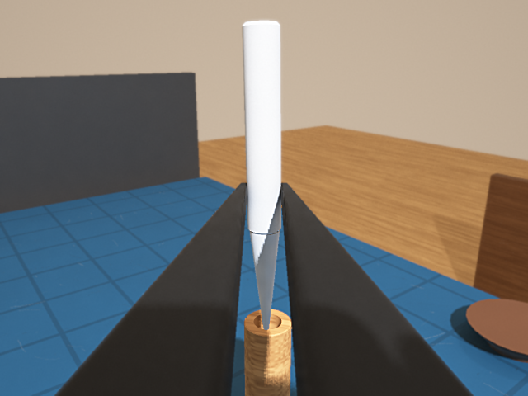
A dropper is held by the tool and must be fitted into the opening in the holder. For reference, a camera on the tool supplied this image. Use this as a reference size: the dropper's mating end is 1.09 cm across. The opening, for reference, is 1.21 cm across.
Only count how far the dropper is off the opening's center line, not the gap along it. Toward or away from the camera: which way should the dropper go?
Away from the camera
